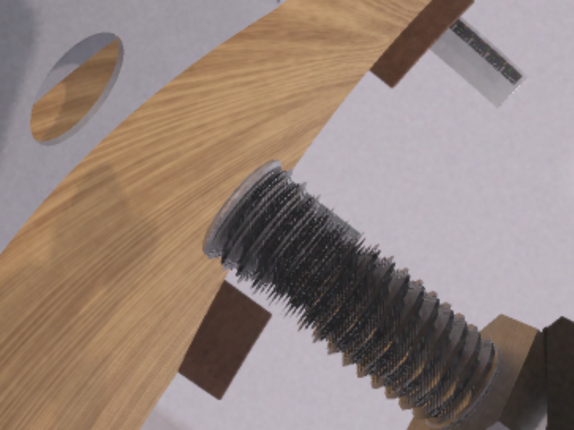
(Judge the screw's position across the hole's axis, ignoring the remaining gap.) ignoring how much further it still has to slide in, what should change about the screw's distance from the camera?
make it closer

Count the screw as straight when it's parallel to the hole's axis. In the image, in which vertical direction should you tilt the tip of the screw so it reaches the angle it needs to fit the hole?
Down

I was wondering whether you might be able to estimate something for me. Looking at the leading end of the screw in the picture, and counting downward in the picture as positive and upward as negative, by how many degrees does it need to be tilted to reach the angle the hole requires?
+3°
